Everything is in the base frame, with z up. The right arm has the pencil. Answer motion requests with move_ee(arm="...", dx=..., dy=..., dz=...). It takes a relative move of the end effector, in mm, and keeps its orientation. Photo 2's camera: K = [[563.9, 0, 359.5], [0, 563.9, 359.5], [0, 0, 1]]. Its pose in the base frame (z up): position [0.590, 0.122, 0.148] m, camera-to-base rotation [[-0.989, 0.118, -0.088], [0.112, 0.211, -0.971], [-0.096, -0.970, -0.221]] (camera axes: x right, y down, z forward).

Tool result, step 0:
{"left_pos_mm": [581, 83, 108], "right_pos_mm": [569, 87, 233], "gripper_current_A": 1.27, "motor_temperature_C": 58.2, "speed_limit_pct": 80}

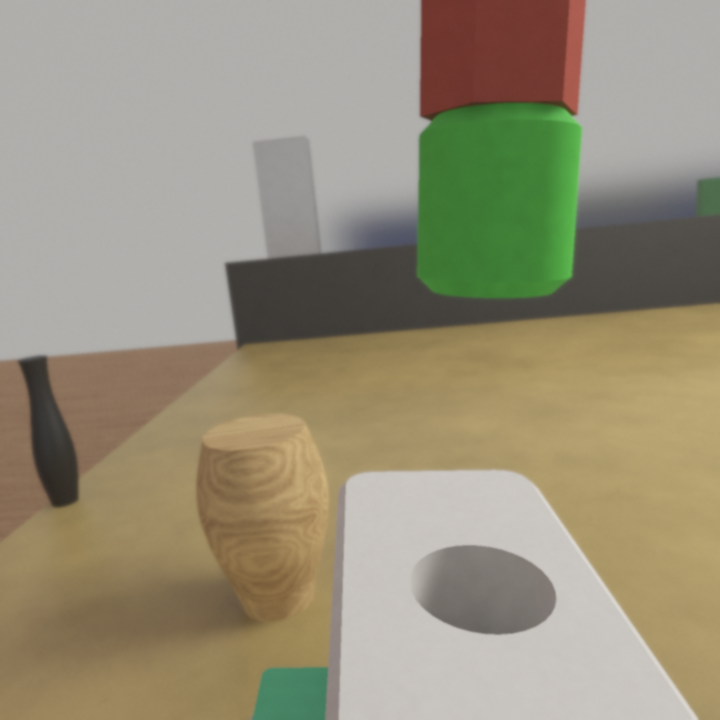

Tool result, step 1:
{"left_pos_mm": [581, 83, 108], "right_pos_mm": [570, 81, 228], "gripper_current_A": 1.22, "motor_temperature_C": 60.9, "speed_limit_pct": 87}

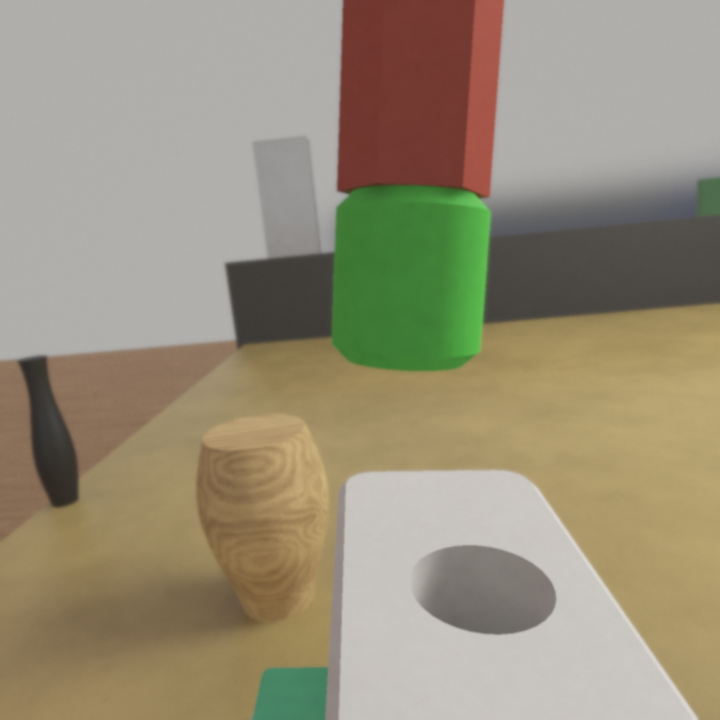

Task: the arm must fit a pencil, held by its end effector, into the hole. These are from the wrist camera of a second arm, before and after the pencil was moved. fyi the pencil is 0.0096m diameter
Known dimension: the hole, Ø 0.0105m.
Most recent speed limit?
87%
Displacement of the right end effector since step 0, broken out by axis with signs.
[1, -6, -5]
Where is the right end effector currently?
[570, 81, 228]
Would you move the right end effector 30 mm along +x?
move_ee(arm="right", dx=30, dy=0, dz=0)
